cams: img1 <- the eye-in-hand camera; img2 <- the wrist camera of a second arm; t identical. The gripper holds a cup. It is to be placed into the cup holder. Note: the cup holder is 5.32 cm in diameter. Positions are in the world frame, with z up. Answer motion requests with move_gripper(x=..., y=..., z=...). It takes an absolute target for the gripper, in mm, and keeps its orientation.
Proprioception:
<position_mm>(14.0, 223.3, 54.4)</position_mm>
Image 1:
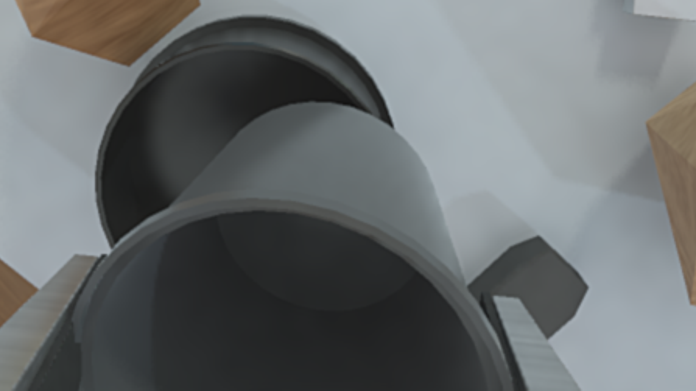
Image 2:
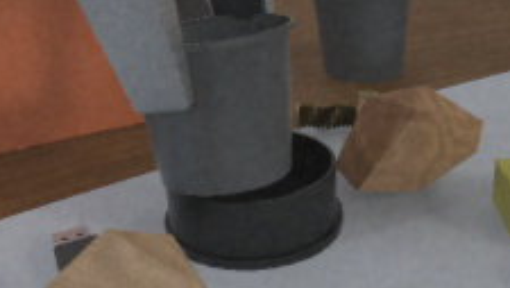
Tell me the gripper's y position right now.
223.3 mm
